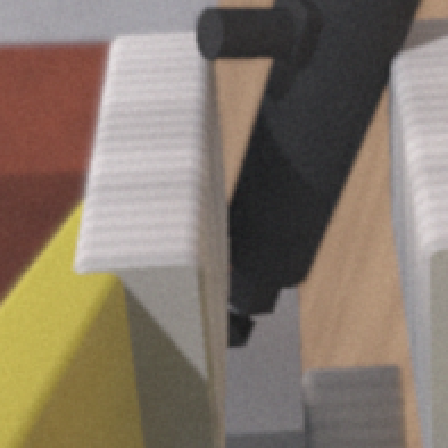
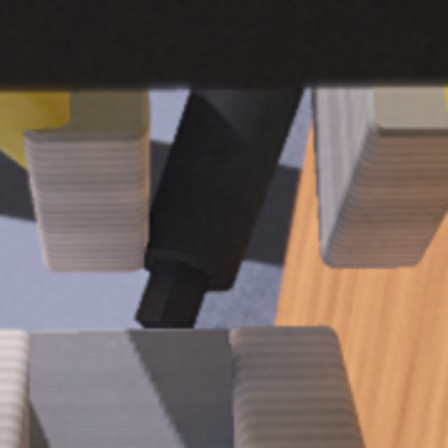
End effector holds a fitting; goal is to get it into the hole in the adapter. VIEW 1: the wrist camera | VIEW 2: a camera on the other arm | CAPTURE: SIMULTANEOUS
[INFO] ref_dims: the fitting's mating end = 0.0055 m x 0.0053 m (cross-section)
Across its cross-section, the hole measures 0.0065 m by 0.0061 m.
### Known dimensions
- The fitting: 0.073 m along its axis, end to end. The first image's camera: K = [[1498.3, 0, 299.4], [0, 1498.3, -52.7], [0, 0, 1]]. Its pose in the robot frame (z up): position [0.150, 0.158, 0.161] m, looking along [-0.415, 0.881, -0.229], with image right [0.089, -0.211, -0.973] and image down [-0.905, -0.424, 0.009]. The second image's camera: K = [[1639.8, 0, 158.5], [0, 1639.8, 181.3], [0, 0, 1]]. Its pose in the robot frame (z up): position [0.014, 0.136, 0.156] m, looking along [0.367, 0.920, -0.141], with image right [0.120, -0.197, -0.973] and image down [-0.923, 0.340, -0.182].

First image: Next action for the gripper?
Swing the fitting's rear end 20 degrees left, pivoting on its tip. Roll it 28 degrees clockwise, as seen from its rear end. Move the fitting 2 mm left. Then guide it straight in.
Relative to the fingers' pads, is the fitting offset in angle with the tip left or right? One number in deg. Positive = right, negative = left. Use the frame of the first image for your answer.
-20
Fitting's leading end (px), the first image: (247, 300)
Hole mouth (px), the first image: (225, 329)
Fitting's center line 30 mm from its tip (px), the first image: (337, 49)
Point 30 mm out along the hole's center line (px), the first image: (202, 75)
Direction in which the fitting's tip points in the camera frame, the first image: [-0.29, 0.87, 0.41]
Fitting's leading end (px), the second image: (163, 331)
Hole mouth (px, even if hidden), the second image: (136, 370)
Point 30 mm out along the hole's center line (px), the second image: (132, 63)
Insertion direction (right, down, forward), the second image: [0.02, 0.94, -0.34]
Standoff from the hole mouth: 4 mm
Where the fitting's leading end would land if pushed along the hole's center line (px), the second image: (164, 370)
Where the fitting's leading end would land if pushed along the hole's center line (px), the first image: (249, 328)
